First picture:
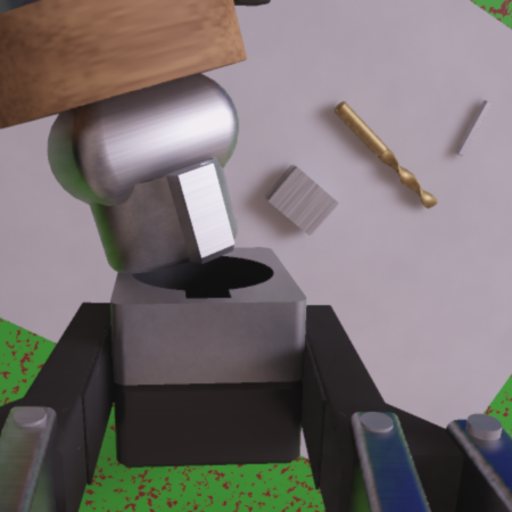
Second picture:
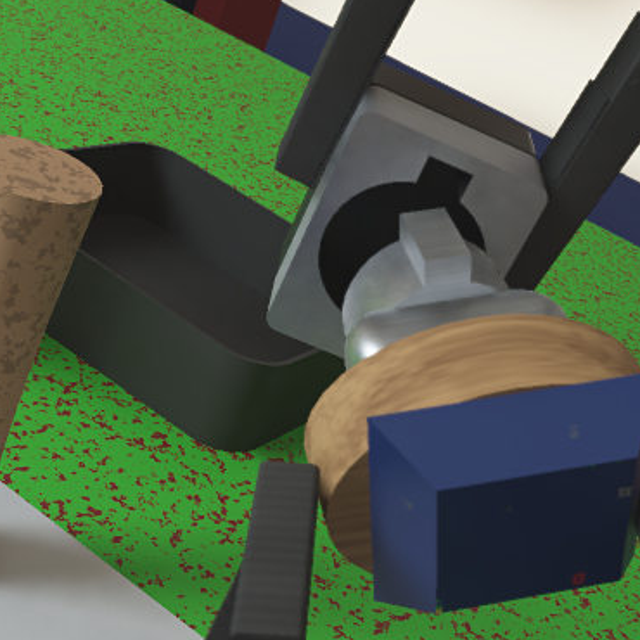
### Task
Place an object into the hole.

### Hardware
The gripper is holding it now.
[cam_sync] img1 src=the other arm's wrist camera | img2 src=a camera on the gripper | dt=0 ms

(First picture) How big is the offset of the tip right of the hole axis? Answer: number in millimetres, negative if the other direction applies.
-6.0
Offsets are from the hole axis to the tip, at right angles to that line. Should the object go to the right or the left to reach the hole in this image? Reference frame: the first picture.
The right
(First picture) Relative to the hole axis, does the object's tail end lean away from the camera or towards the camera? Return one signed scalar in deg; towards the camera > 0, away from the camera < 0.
1
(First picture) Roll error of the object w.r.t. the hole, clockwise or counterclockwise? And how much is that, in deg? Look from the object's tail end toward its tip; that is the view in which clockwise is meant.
counterclockwise, 27°
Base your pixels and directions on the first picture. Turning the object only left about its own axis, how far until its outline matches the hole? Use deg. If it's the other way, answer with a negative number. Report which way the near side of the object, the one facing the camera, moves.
27
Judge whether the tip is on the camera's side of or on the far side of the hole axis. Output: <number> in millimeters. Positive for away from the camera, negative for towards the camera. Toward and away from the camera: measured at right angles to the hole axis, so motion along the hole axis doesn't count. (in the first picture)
4.3
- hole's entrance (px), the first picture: [202, 271]
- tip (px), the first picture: [174, 249]
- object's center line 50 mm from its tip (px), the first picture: [106, 15]
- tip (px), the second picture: [420, 303]
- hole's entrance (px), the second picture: [401, 261]
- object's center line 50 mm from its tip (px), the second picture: [505, 479]
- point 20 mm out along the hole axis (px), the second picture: [401, 310]
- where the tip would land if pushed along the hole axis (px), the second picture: [420, 293]
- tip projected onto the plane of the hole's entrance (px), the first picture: [175, 266]
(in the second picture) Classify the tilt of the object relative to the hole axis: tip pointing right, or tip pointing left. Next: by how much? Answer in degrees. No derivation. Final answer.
left, 14°
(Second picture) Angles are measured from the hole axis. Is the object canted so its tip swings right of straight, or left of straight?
Left
